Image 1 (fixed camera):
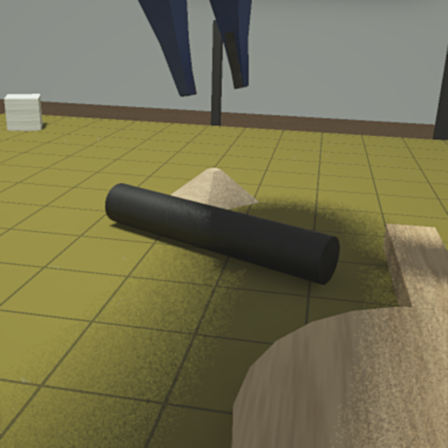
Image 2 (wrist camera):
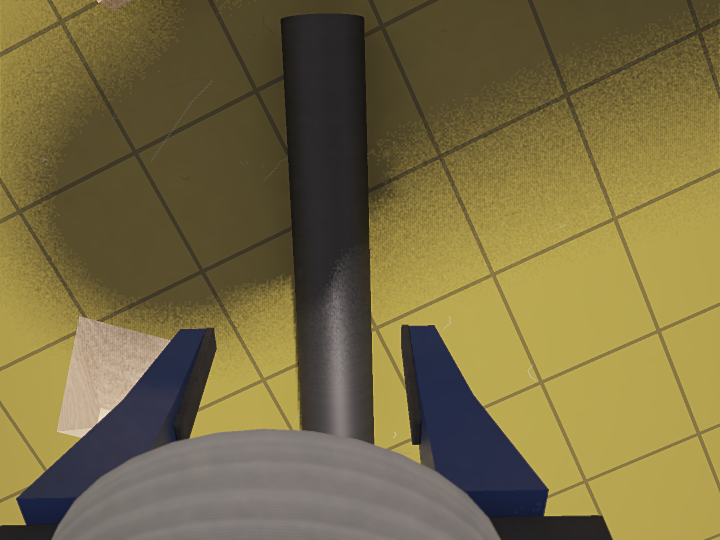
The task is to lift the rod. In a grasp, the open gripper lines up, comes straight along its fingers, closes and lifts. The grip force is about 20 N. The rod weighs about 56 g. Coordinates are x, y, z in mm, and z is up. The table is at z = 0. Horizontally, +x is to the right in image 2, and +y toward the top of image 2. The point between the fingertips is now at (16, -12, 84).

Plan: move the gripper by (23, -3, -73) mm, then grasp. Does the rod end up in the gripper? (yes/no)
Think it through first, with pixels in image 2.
Open fingertips: (337, 266) and (457, 265)
Their height above the table: 12 mm
Way in: a finger hits the rod at (331, 295).
Answer: no

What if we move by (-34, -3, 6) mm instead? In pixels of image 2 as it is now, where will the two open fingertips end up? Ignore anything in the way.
(36, 363) and (229, 360)

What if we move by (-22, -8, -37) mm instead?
(163, 317) and (308, 315)

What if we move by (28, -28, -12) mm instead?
(354, 432) and (516, 430)

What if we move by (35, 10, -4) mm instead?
(385, 282) and (568, 279)

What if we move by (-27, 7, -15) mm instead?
(105, 286) and (275, 283)

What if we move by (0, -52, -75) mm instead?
(270, 406) and (382, 404)

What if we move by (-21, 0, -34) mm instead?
(160, 291) and (309, 289)
